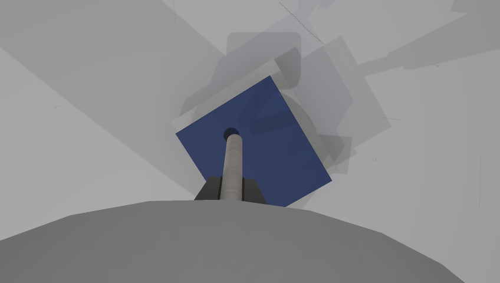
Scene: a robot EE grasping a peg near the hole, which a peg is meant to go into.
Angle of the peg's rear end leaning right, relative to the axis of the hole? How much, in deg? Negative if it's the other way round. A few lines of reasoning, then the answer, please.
Tip at (234, 140)
50 mm back along its center line: (231, 193)
If it were straight, that would be at (222, 163)
The difference has a component of 7.8 px right
At about 2.89 px/mm, that's 7.8 / 2.89 = 2.7 mm
Its rear end leans asin(2.7 / 50) = 3° that way, so its tip points left
So: 3
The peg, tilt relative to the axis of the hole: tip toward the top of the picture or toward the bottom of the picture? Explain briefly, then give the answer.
Tip at (234, 140)
50 mm back along its center line: (231, 193)
If it were straight, that would be at (222, 163)
The difference has a component of 30.3 px toward the bottom of the picture
At about 2.81 px/mm, that's 30.3 / 2.81 = 10.8 mm
Its rear end leans asin(10.8 / 50) = 12° that way, so its tip points toward the top of the picture
So: up
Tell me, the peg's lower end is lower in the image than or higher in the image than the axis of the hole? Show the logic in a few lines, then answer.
Tip at (234, 140), hole at (231, 135)
Gap along the axis ≈ 10.4 mm
Pushed straight in, it lands at (236, 137)
Its miss has a component of 1.9 px toward the bottom of the picture
Scale that way ≈ 1.91 px/mm
Offset = 1.9 / 1.91 = 1.0 mm
So: lower
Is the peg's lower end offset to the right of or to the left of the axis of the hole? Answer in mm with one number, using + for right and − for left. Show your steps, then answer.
Tip at (234, 140), hole at (231, 135)
Gap along the axis ≈ 10.4 mm
Pushed straight in, it lands at (236, 137)
Its miss has a component of 5.0 px right
Scale that way ≈ 1.92 px/mm
Offset = 5.0 / 1.92 = 2.6 mm
So: 2.6
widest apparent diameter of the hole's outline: 16 px
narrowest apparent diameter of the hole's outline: 15 px
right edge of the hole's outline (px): (239, 135)
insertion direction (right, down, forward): [0.04, -0.16, 0.99]
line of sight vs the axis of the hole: 10 degrees
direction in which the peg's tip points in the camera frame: [-0.02, -0.37, 0.93]
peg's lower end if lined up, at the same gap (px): (229, 138)
